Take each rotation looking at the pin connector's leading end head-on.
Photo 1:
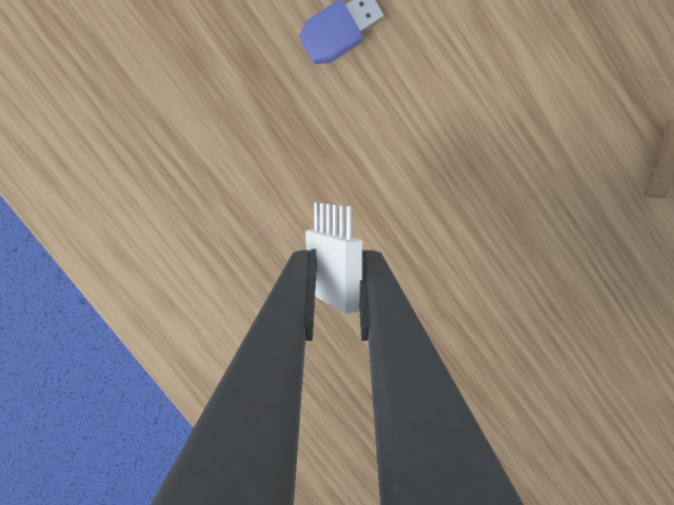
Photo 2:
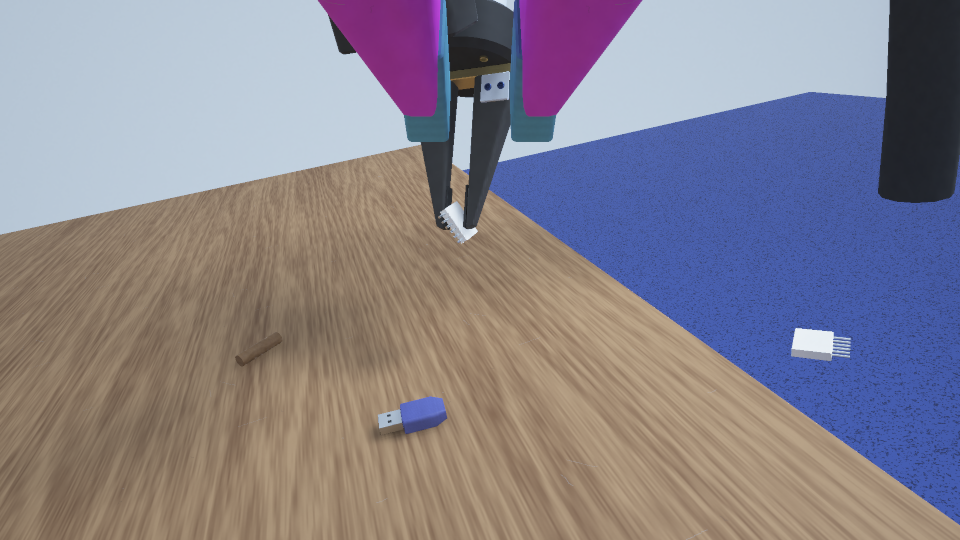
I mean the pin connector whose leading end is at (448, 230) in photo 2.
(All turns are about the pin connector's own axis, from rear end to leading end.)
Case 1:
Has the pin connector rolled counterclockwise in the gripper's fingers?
Yes
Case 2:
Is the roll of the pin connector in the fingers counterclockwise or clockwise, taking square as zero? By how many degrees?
29° counterclockwise
